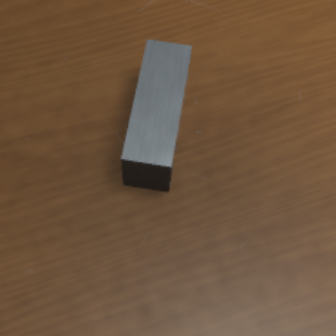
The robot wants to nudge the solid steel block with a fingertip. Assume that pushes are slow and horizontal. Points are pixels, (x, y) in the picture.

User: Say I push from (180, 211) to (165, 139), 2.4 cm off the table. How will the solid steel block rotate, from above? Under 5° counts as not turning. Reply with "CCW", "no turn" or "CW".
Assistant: no turn

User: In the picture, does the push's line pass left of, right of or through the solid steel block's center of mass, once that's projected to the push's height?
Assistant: Through it

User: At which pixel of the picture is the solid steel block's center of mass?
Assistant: (157, 114)

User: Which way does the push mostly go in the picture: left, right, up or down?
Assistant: up
